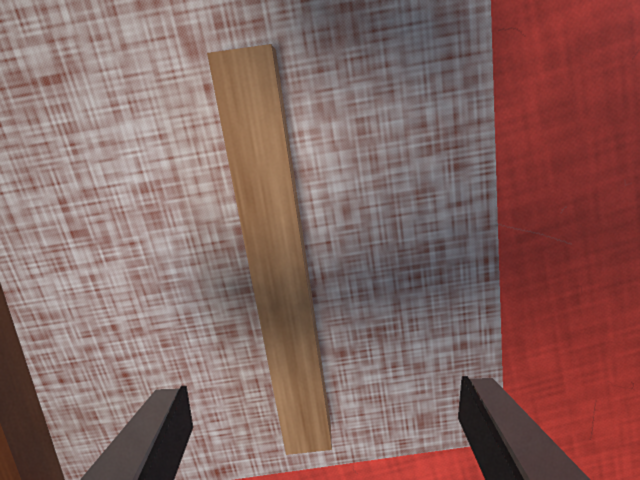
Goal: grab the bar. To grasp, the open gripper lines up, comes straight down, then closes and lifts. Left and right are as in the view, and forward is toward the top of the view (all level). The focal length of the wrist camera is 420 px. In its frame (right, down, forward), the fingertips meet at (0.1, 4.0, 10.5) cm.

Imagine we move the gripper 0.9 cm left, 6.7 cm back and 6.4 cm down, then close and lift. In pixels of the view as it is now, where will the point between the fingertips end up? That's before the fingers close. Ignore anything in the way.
(301, 426)

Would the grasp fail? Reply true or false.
false

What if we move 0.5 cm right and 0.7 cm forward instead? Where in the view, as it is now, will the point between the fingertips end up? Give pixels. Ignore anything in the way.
(345, 376)

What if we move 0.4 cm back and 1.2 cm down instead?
(324, 382)

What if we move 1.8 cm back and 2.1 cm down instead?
(323, 402)
